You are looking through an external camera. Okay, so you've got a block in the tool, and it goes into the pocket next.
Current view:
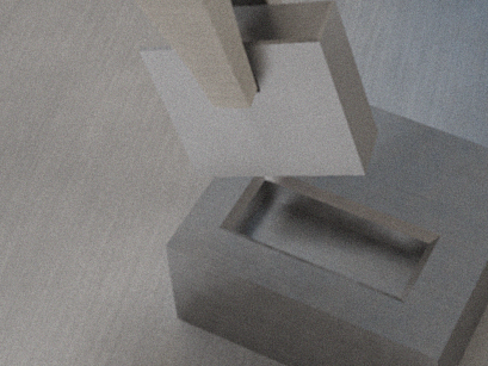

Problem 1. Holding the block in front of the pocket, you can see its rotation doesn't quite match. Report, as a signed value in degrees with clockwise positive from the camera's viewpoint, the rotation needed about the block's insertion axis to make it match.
+12 degrees
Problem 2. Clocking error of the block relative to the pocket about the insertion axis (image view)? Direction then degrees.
CCW 12 deg
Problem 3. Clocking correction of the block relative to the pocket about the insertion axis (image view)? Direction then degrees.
CW 12 deg
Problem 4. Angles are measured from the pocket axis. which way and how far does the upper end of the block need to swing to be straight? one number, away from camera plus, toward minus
-8°
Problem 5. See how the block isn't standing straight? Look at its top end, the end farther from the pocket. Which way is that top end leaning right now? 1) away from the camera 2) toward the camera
1
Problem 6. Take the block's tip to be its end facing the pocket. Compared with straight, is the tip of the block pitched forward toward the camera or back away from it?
The tip is pitched forward toward the camera.
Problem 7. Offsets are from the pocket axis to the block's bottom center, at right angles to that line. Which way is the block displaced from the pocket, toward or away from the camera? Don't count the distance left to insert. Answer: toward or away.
away
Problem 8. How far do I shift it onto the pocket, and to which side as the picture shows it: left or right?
9.0 mm to the right
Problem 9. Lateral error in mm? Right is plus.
-9.0 mm
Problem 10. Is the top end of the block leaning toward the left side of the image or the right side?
Left side
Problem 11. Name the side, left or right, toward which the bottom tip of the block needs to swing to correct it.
left
